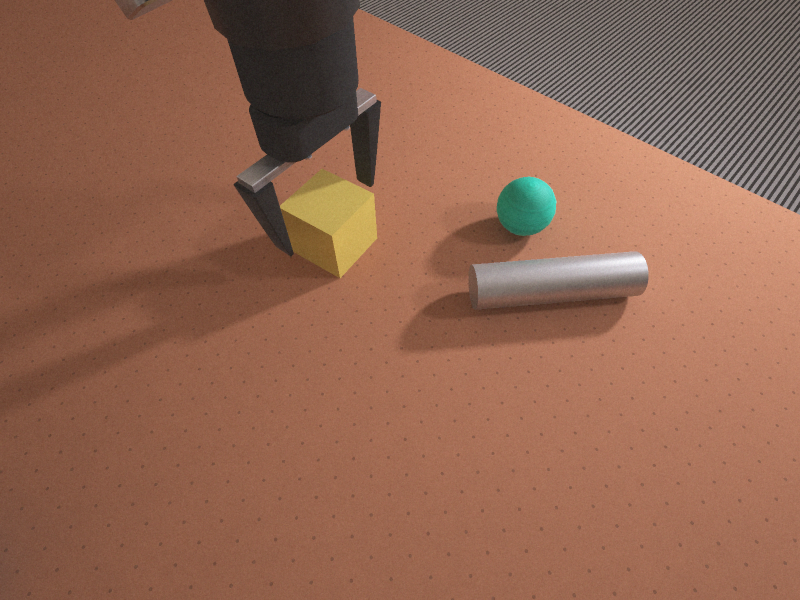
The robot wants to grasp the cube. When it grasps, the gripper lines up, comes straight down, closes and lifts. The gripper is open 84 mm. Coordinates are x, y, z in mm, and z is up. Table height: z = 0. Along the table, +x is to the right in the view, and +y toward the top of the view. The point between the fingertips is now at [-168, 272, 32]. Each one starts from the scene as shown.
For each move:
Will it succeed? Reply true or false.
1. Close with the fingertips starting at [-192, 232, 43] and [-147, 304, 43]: true
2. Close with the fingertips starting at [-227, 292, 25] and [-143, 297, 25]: false
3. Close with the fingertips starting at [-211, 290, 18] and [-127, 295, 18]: false
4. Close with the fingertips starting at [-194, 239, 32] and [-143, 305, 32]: true
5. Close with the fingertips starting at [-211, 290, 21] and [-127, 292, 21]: false
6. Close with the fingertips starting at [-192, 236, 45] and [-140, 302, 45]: true
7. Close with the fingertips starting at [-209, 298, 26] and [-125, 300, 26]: false
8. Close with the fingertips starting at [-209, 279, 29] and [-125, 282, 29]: true
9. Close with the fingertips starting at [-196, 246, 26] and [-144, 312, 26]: true
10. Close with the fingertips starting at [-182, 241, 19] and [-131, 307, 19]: true
